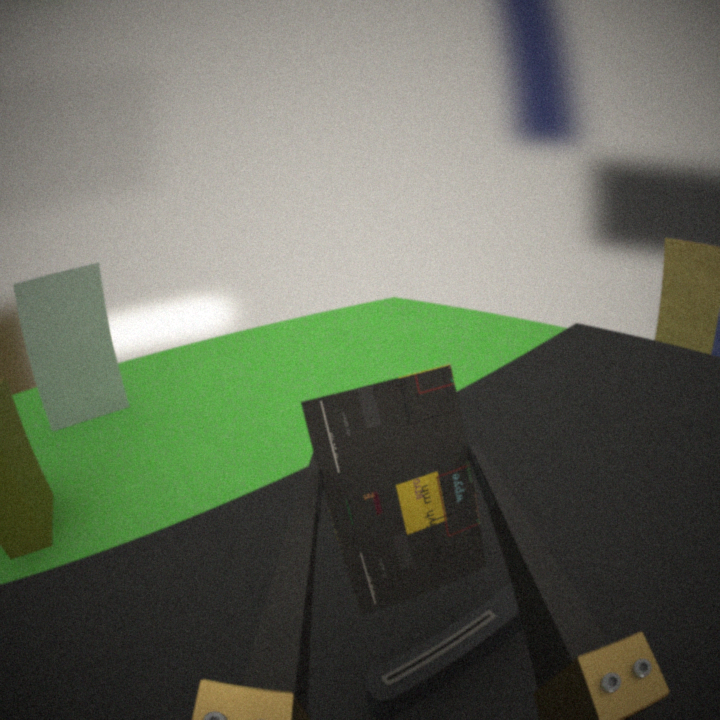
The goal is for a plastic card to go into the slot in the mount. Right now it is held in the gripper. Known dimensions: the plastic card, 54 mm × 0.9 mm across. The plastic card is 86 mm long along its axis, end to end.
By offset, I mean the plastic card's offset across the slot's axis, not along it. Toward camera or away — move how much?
11 mm toward the camera.
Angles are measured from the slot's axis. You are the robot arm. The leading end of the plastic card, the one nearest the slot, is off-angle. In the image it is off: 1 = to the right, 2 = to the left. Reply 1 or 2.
1
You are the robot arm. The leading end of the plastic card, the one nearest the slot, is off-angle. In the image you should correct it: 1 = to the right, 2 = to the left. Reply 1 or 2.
2
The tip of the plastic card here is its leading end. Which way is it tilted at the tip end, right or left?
right
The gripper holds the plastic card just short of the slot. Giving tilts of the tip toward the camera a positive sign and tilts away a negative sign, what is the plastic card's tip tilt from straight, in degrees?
+16°
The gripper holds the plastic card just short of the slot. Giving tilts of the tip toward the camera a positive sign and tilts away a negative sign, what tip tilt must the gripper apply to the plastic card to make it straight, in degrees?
-16°
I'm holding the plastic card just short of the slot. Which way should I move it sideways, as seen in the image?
Right.
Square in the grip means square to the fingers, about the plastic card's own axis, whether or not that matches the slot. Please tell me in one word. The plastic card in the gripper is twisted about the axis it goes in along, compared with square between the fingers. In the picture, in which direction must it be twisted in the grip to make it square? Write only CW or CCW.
CW
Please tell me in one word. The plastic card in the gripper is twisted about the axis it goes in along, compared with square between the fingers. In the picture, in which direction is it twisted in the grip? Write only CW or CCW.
CCW
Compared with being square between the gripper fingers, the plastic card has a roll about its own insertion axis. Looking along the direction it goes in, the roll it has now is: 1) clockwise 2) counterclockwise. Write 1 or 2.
2
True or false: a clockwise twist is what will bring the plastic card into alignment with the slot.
False
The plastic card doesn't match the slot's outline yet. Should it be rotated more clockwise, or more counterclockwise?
It should be rotated more counterclockwise.
